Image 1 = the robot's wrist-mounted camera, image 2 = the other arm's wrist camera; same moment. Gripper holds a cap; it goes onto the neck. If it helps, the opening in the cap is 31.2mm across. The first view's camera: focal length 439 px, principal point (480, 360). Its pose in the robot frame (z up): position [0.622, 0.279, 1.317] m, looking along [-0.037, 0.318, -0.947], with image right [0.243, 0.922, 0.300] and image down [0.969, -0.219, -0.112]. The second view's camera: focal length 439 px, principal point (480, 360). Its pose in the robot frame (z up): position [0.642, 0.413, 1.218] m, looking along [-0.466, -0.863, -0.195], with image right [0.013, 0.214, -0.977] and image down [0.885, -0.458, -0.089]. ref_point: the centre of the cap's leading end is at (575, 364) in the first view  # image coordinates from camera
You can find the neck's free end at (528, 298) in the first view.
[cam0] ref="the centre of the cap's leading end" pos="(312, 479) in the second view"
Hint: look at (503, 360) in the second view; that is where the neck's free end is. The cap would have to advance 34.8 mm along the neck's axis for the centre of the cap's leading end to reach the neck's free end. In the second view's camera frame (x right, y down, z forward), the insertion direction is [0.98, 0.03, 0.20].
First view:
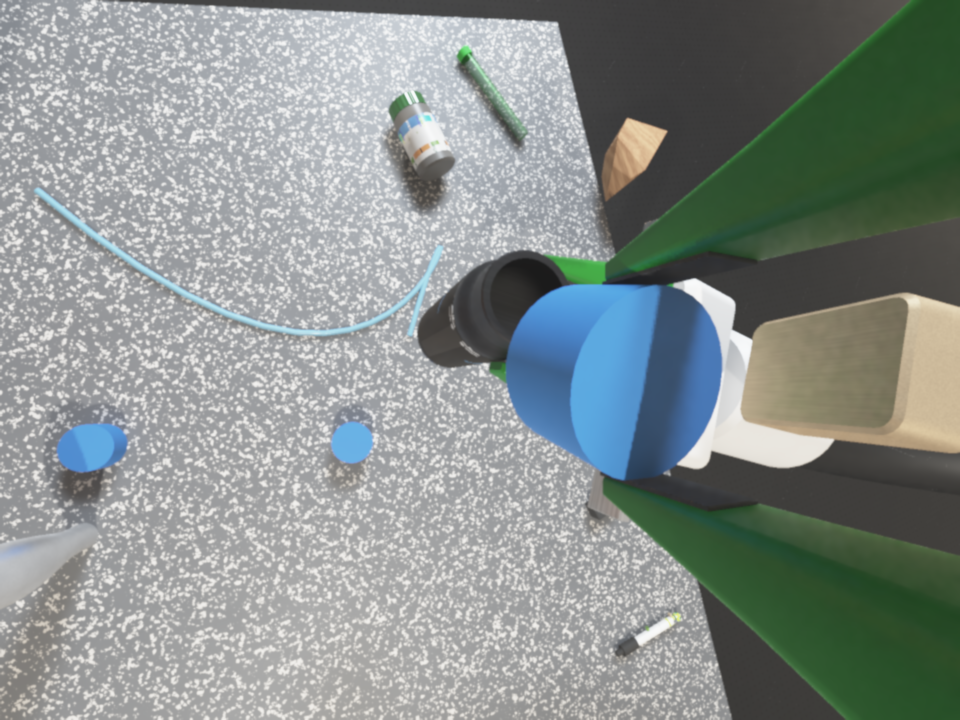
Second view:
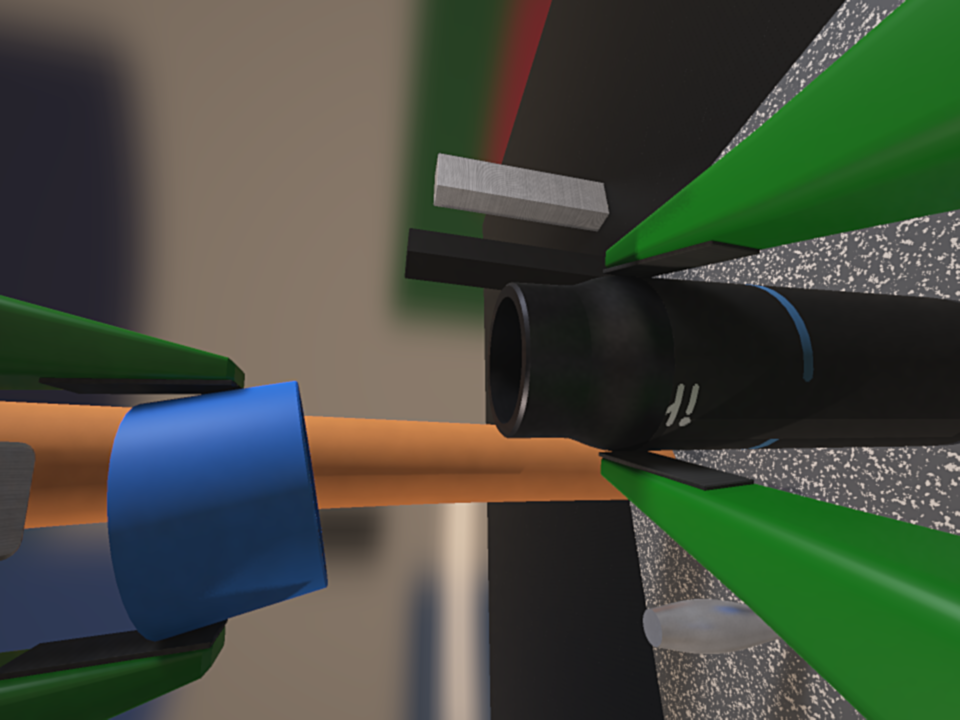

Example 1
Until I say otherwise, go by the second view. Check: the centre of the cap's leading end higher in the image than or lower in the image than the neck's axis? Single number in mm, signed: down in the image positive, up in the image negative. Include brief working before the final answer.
Leading end at (312, 479), neck at (503, 360)
Gap along the axis ≈ 34.8 mm
Pushed straight on, it lands at (502, 474)
Its miss has a component of 114.3 px down in the image
Scale that way ≈ 5.17 px/mm
Offset = 114.3 / 5.17 = 22.1 mm
So: 22.1

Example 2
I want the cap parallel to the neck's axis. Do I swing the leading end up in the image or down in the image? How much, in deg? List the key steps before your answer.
Leading end at (312, 479)
20 mm back along its center line: (180, 509)
If it were straight, that would be at (187, 482)
The difference has a component of 23.6 px down in the image
At about 6.3 px/mm, that's 23.6 / 6.3 = 3.7 mm
Its rear end leans asin(3.7 / 20) = 11° that way, so its leading end points up in the image
So: 11 degrees down

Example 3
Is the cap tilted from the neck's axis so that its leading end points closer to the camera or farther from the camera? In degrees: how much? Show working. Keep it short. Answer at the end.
If it were straight, the cap would be seen about 99° from end-on
It's seen about 91° from end-on
Its rear end leans 99 - 91 = 8° closer to the camera, so its leading end points farther from the camera
So: 8 degrees farther
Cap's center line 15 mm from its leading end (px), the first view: (621, 377)
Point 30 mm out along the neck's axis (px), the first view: (577, 275)
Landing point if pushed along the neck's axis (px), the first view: (517, 369)

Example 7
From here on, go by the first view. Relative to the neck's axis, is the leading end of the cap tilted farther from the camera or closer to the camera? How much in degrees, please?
4 degrees closer

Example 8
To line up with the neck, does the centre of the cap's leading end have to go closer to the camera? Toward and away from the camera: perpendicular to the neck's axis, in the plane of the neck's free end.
No
